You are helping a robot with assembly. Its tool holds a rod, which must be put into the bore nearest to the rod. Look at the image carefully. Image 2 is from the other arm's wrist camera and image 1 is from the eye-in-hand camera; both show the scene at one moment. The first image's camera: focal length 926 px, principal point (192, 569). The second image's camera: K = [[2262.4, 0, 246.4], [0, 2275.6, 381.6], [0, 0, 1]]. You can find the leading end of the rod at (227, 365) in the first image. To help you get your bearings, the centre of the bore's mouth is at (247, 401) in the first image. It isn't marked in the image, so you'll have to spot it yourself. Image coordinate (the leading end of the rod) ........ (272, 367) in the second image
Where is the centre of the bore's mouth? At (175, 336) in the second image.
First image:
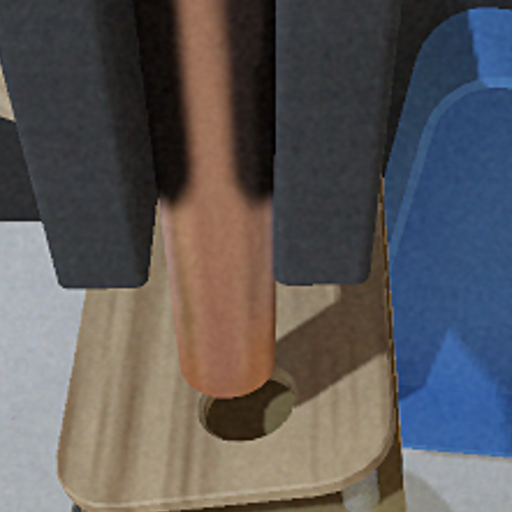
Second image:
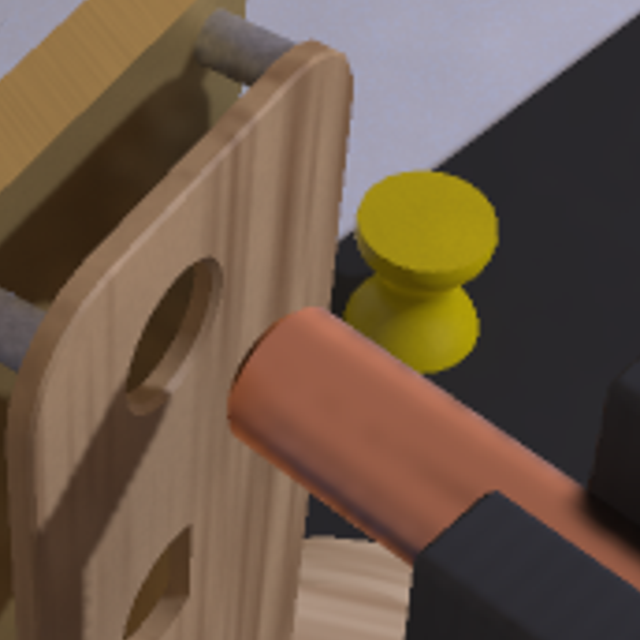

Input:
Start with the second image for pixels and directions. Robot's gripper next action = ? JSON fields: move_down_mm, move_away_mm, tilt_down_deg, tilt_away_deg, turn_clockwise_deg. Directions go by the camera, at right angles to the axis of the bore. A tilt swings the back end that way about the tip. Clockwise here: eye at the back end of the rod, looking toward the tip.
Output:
{"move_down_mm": 1.4, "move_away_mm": 0.8, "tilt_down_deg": -7, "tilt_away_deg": 8, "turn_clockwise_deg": 0}
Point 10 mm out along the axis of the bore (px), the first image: (231, 349)
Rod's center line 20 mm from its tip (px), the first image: (220, 240)
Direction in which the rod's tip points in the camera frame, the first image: [0.08, 0.49, 0.87]
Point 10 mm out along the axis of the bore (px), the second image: (280, 391)
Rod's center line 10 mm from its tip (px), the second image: (367, 435)
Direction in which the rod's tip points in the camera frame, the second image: [-0.73, -0.52, 0.44]
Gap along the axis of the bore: 8.8 mm
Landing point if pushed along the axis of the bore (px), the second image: (180, 319)
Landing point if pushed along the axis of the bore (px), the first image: (242, 410)
